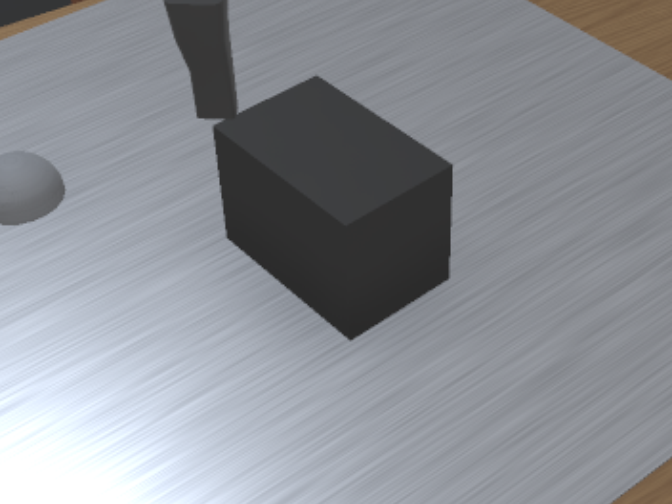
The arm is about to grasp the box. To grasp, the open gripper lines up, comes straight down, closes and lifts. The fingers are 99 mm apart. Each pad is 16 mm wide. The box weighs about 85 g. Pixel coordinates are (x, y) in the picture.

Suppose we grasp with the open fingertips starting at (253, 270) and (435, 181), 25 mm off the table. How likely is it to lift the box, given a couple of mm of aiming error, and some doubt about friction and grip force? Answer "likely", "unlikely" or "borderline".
likely
